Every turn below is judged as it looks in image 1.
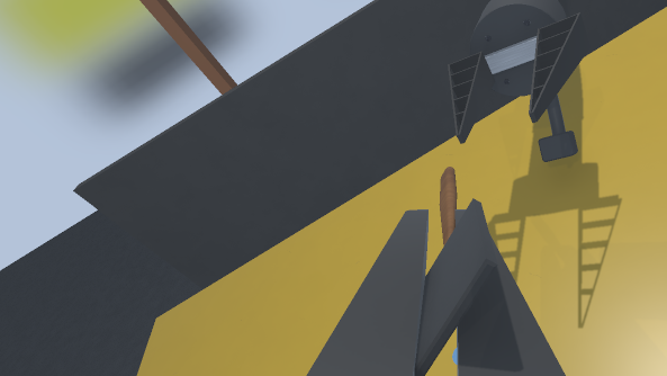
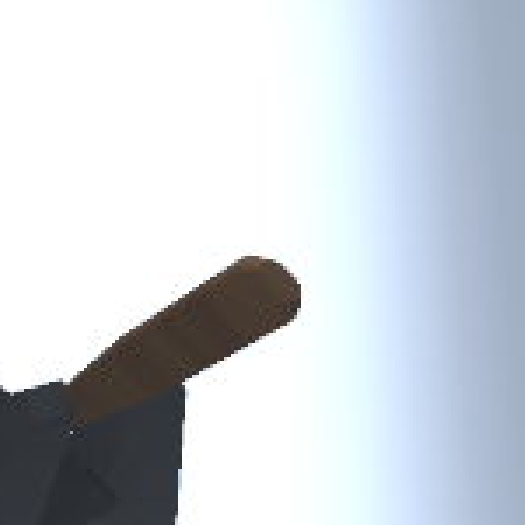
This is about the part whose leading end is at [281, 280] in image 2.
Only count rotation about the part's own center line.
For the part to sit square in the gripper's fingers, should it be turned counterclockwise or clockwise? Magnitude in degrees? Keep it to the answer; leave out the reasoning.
Counterclockwise, 29.7°
